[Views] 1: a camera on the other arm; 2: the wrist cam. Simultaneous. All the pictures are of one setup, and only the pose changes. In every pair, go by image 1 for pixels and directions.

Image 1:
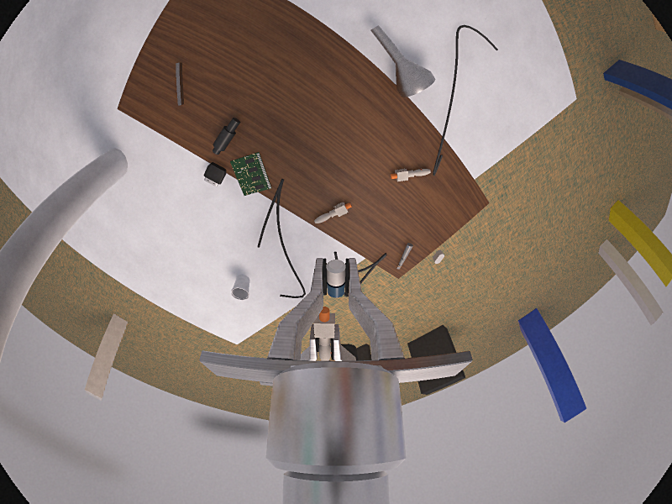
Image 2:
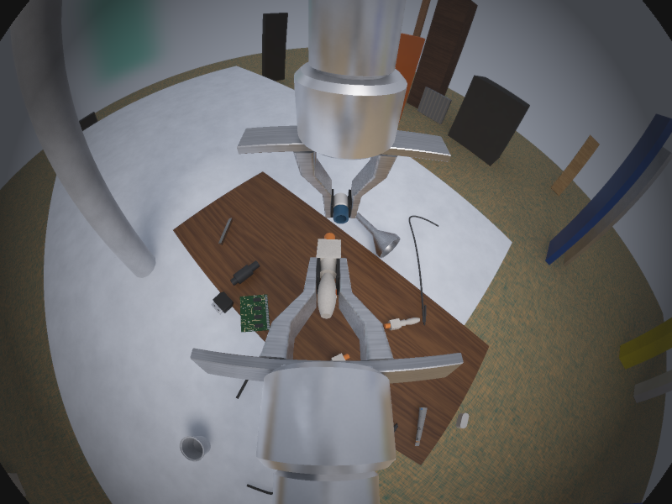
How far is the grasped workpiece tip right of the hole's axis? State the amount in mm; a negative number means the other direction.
-8.2
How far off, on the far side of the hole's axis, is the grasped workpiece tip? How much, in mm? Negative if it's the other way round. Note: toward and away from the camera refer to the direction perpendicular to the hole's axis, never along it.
-1.7
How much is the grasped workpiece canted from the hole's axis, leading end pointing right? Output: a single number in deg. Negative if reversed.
2
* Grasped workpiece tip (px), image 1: (324, 309)
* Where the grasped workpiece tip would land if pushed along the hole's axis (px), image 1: (323, 293)
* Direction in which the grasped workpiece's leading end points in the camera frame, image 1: [0.02, -0.87, -0.50]

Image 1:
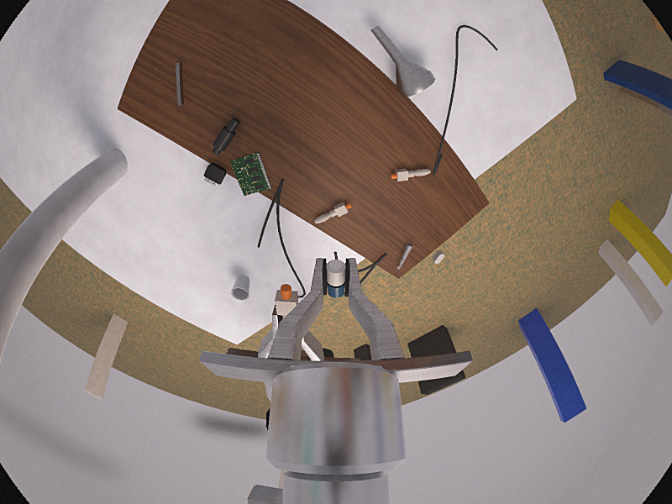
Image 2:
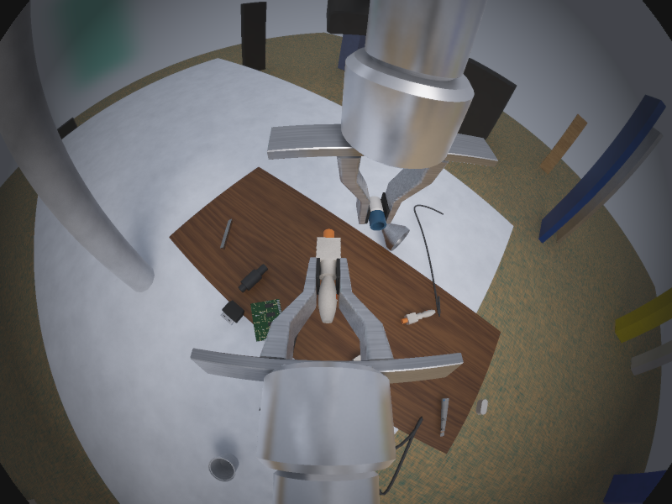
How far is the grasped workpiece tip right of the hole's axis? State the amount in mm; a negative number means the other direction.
-32.9
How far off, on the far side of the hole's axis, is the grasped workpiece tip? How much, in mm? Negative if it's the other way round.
8.8
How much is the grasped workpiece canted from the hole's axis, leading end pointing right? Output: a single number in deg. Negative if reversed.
5
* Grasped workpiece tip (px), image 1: (285, 287)
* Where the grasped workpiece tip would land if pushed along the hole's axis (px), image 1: (285, 286)
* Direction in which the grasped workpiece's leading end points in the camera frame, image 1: [0.08, -0.79, -0.61]

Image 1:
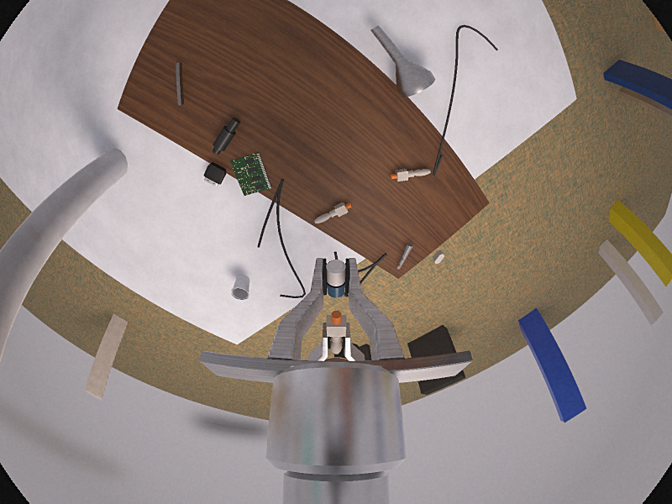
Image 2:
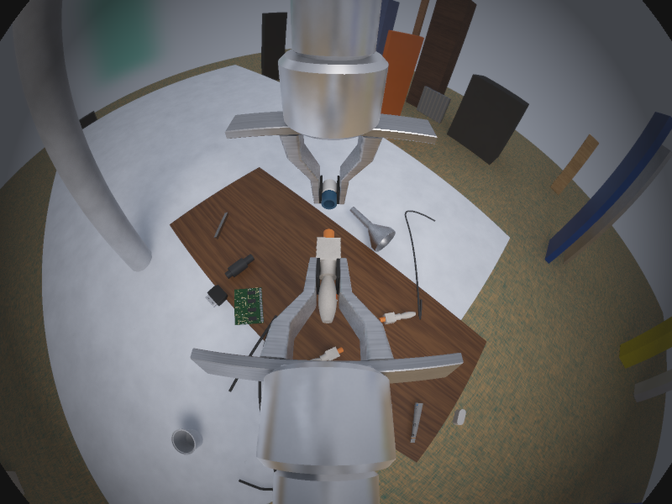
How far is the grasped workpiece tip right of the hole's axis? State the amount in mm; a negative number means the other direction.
0.3
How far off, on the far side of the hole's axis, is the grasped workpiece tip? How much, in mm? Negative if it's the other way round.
0.0
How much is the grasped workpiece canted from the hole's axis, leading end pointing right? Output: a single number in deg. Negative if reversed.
0
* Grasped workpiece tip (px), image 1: (336, 314)
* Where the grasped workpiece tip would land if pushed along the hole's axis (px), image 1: (336, 290)
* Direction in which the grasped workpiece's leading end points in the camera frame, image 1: [0.00, -0.76, -0.65]

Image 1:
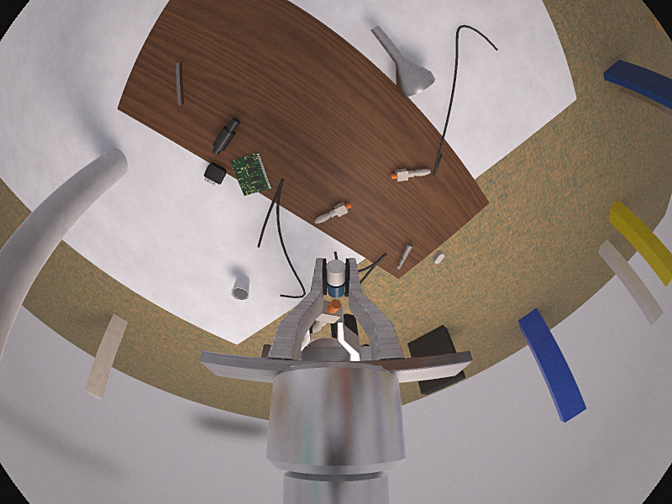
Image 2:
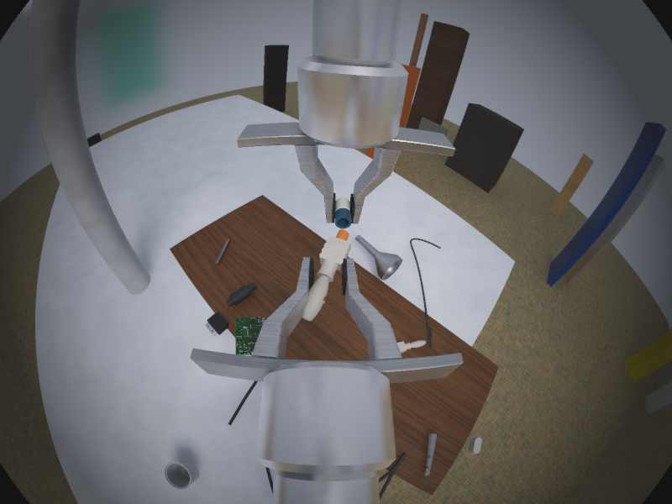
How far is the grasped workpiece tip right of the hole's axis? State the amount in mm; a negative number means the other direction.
0.1
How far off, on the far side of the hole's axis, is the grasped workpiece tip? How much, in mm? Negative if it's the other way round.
-1.7
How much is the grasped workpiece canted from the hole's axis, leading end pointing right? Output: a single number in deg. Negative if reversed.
20
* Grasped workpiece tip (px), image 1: (336, 303)
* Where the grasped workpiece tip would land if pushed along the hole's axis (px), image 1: (336, 292)
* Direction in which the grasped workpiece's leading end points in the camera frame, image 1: [0.35, -0.55, -0.76]

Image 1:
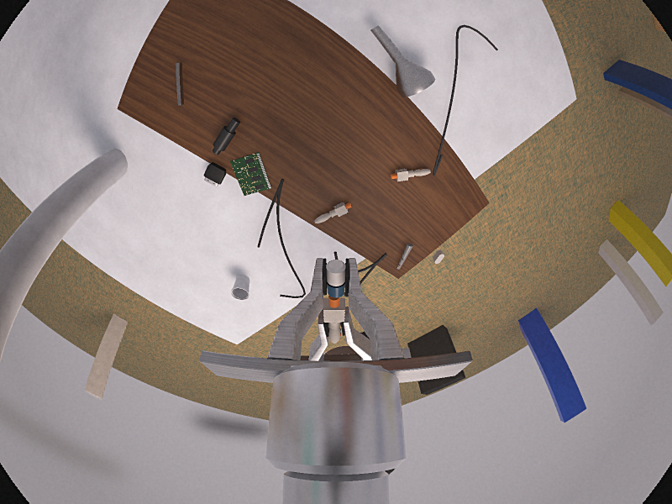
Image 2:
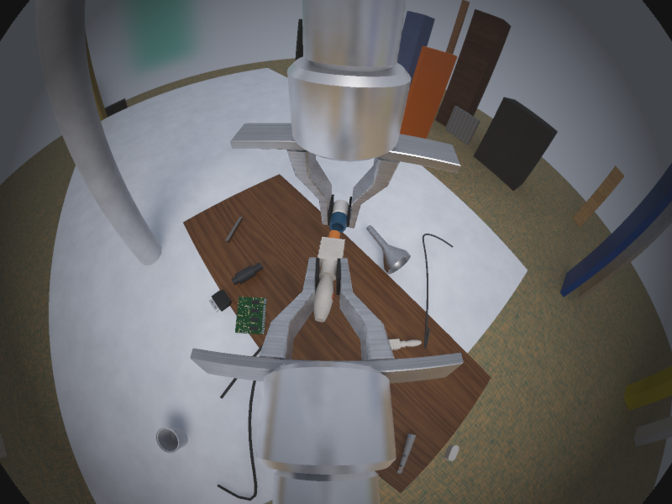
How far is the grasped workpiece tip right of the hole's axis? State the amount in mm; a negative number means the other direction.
-1.2
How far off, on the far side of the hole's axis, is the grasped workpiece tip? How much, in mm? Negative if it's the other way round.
0.3
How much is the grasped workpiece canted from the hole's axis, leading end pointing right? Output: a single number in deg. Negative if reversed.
0
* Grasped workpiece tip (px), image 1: (334, 296)
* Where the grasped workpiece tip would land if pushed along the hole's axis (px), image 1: (334, 290)
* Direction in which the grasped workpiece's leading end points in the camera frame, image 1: [0.00, -0.76, -0.65]

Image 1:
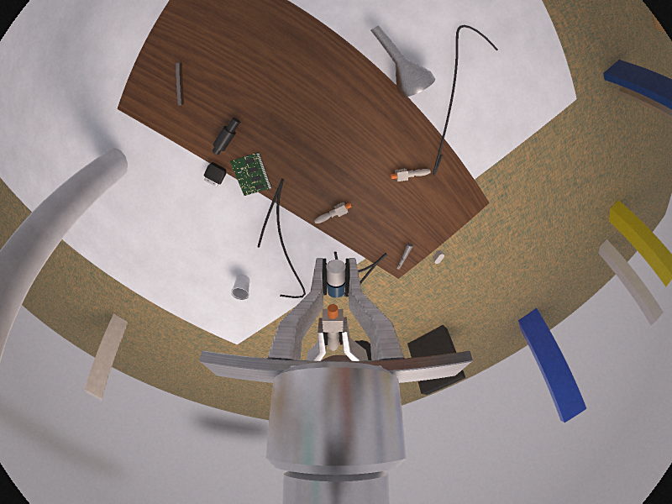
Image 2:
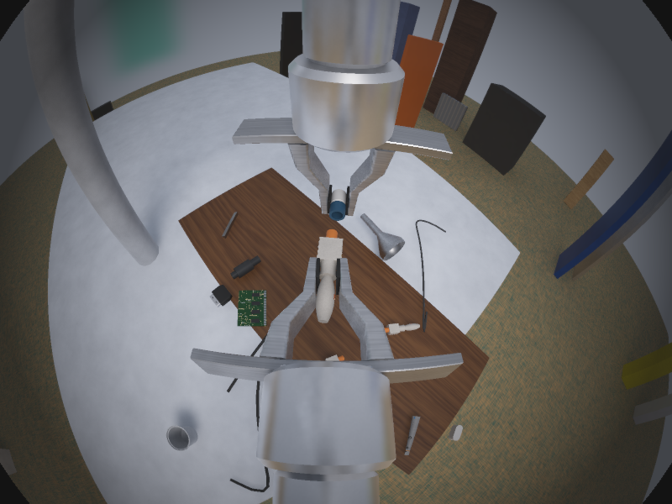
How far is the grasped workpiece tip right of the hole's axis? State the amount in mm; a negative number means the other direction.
-2.3
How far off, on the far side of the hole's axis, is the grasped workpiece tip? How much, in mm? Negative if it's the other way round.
-1.3
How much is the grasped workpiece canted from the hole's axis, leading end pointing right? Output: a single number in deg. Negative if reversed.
0
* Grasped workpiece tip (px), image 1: (332, 307)
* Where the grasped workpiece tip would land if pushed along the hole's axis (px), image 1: (332, 292)
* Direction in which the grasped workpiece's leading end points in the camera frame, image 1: [0.00, -0.76, -0.65]
